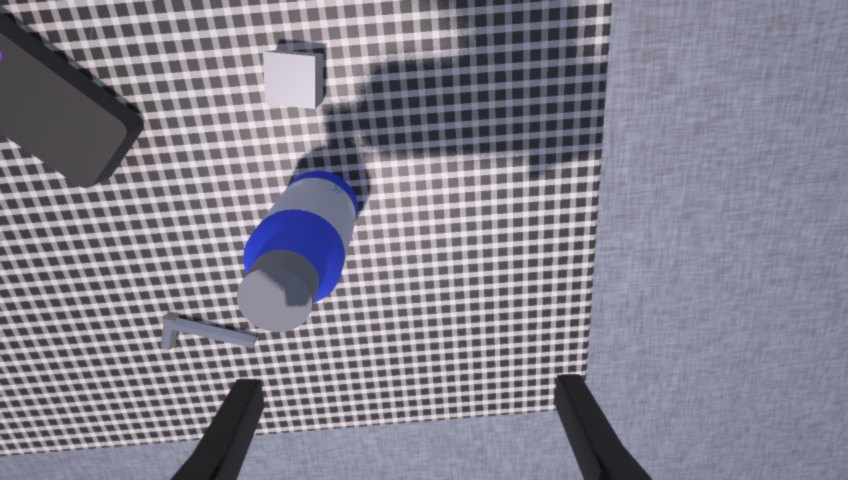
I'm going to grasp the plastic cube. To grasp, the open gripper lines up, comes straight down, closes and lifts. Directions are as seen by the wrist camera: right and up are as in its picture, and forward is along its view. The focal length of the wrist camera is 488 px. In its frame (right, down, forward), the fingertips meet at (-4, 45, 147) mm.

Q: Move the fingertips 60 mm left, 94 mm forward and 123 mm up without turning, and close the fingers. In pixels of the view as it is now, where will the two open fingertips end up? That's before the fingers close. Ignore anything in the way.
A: (204, 82) and (383, 83)

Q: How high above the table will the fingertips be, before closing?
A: 14 mm

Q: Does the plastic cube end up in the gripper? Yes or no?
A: Yes

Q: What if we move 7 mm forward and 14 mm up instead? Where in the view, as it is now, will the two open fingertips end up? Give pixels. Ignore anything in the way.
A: (268, 341) and (547, 338)

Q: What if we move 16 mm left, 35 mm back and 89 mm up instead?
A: (141, 48) and (527, 50)

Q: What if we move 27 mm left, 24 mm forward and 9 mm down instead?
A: (208, 397) and (460, 393)

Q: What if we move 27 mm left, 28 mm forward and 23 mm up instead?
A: (212, 304) and (458, 301)

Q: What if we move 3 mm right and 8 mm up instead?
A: (271, 365) and (563, 361)

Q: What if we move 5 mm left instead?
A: (246, 392) and (538, 387)

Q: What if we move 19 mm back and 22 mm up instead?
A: (239, 328) and (573, 325)

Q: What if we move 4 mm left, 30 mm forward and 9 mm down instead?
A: (281, 392) and (523, 388)
